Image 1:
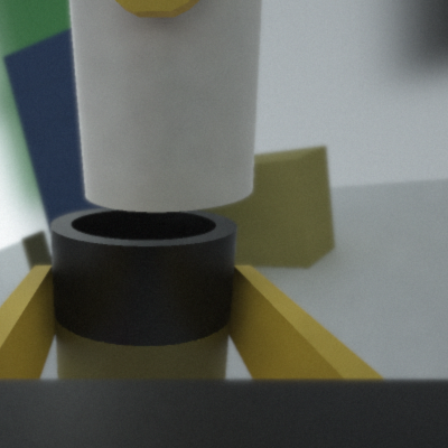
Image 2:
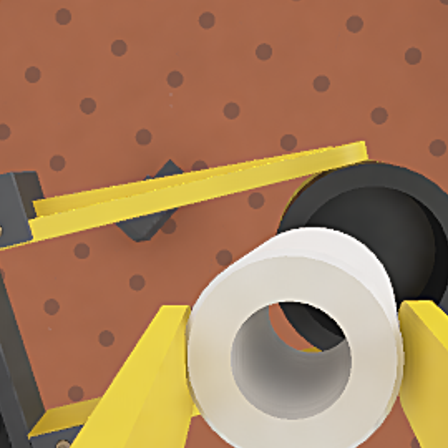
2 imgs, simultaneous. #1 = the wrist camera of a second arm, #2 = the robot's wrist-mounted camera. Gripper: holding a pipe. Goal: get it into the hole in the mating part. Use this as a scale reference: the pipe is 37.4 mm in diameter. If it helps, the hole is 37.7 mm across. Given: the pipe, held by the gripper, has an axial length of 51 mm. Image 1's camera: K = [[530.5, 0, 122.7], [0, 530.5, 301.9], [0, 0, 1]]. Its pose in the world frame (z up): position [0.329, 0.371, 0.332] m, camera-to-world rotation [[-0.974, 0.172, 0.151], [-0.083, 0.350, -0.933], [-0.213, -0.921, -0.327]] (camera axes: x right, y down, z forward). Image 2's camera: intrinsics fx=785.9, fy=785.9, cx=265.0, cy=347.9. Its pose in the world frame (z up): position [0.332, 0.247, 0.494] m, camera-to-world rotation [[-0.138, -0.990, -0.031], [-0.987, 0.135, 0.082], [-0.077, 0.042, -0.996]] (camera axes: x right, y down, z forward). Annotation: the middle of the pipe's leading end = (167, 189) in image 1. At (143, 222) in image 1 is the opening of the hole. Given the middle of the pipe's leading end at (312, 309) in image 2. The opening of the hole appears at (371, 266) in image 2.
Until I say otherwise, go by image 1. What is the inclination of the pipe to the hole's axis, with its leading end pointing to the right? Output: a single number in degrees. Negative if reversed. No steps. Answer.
+2.7

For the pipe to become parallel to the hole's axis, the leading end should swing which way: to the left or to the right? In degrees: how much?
left, 2.7°

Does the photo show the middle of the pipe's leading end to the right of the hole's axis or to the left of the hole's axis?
right

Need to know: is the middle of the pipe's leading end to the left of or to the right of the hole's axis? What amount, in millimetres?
right, 5.8 mm

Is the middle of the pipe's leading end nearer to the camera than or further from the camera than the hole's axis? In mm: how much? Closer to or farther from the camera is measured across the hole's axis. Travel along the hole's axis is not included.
nearer, 15.4 mm

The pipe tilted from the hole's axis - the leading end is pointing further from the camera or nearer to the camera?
further
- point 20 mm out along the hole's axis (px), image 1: (144, 143)
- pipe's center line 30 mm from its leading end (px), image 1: (165, 41)
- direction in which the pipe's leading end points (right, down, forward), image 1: [0.05, 0.91, 0.42]
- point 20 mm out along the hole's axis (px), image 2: (379, 280)
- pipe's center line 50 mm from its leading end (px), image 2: (291, 360)
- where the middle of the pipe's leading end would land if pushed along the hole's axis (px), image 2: (311, 300)
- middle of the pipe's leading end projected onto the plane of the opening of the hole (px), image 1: (166, 237)
